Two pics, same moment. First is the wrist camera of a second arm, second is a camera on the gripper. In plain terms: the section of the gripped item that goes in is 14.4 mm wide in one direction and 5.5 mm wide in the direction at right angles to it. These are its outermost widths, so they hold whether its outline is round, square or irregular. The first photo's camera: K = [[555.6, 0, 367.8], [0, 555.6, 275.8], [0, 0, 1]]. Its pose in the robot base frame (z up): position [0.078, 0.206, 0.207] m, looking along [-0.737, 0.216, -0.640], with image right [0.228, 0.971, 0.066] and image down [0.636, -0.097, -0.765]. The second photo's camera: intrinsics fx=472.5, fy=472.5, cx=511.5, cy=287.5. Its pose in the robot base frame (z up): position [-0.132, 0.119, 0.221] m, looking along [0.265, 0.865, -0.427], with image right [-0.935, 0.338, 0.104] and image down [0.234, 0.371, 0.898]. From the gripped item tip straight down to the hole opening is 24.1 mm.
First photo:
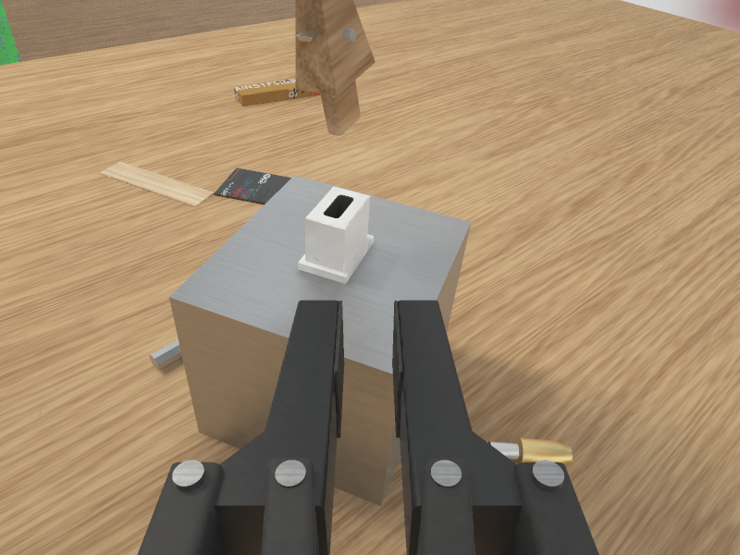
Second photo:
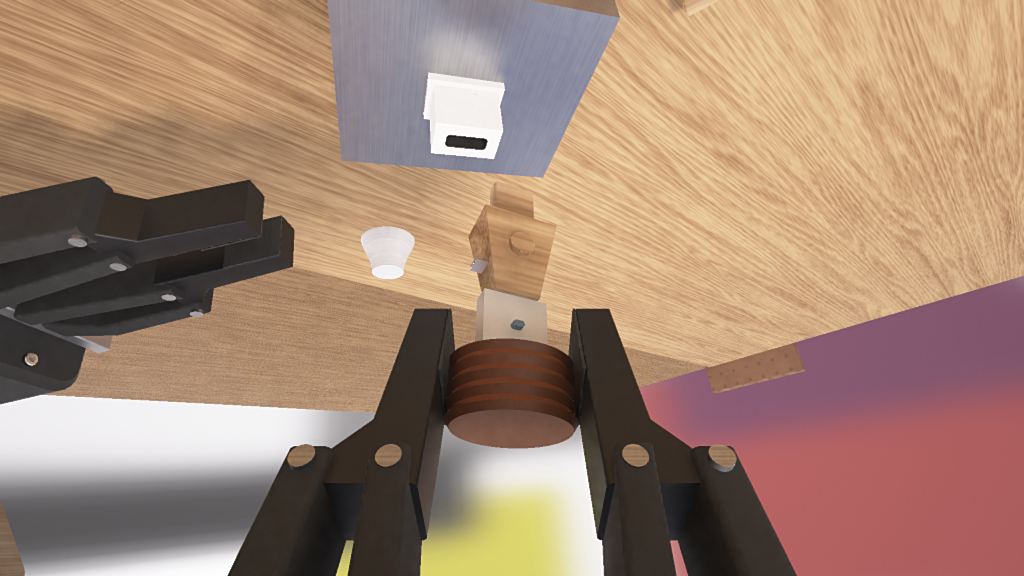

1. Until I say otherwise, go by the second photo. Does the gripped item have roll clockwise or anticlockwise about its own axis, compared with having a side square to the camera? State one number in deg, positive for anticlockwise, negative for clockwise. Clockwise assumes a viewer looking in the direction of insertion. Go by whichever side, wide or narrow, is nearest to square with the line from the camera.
-23
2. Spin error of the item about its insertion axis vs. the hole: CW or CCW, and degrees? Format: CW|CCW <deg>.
CW 9
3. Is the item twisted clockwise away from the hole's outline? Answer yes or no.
Yes
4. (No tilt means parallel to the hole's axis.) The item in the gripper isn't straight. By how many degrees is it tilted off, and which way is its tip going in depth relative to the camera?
11°, tip away from the camera
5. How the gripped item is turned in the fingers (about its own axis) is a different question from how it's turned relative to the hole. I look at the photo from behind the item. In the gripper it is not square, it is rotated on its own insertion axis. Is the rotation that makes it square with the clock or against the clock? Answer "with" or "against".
against
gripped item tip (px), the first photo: (344, 125)
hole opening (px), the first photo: (338, 206)
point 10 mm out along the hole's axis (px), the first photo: (339, 181)
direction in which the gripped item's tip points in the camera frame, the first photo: [0.13, 0.71, 0.70]
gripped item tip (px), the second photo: (511, 192)
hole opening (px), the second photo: (466, 142)
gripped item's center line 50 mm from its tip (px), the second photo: (511, 317)
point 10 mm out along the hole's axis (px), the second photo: (468, 164)
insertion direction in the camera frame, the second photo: [-0.10, -0.90, 0.43]
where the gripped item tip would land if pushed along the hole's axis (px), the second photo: (504, 137)
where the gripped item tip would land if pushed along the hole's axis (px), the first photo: (342, 185)
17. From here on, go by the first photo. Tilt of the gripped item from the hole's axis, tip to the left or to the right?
right
